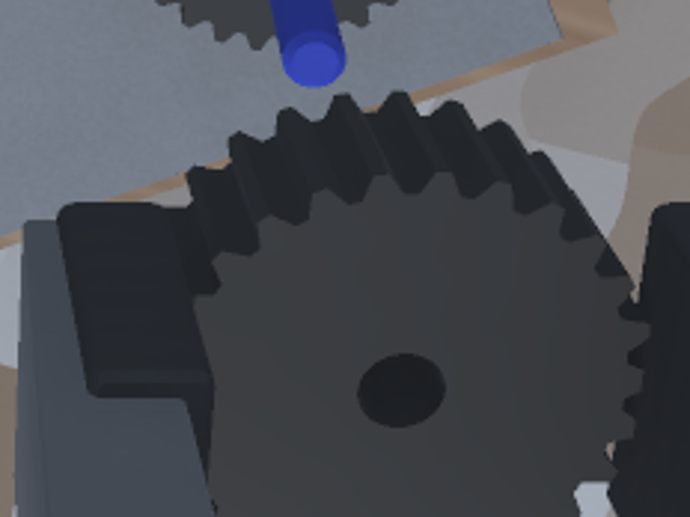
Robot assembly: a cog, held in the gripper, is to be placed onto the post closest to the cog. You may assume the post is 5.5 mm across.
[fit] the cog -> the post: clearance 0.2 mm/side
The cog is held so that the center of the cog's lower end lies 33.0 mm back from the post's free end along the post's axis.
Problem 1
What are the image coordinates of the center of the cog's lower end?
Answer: (361, 296)

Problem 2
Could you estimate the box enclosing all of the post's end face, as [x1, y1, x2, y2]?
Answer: [291, 42, 338, 83]

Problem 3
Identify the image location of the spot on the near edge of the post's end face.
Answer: (310, 43)

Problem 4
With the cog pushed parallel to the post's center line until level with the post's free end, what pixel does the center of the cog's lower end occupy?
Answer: (313, 86)

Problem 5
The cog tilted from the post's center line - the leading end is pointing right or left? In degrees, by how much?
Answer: 6° left

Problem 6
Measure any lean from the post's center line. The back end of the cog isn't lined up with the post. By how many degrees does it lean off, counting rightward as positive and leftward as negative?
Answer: +6°

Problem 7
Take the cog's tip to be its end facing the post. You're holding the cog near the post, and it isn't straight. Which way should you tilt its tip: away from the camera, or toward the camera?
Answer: away

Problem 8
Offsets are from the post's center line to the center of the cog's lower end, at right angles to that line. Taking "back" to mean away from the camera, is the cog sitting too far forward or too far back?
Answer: too far back

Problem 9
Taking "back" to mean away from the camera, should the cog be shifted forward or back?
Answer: forward
